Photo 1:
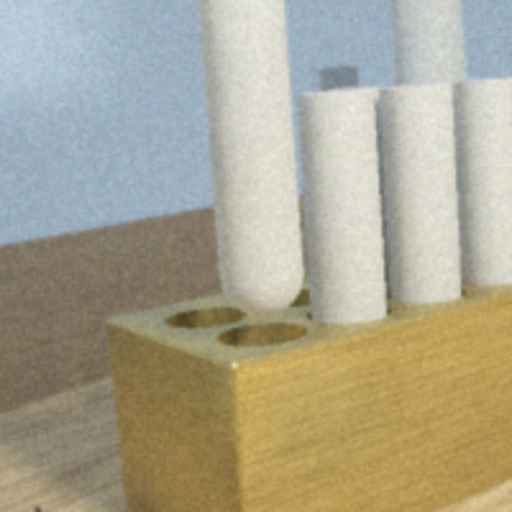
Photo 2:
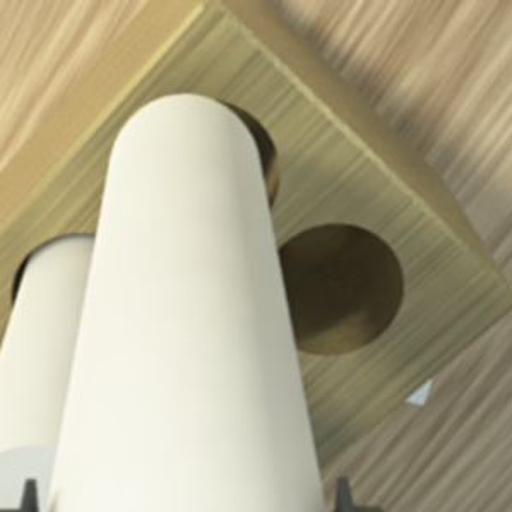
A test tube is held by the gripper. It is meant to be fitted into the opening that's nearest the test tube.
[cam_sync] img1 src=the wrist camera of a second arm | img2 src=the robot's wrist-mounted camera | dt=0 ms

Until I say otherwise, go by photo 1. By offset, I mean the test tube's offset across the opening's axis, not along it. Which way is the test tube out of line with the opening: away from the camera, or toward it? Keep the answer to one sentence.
It is out of line toward the camera.
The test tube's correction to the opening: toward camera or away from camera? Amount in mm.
Away from camera, 7.1 mm.
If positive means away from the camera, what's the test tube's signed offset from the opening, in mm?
-7.1 mm
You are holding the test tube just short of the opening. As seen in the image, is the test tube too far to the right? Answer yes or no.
Yes
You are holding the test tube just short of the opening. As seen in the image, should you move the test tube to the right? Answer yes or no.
No
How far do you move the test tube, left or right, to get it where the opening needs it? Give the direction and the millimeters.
1.2 mm left
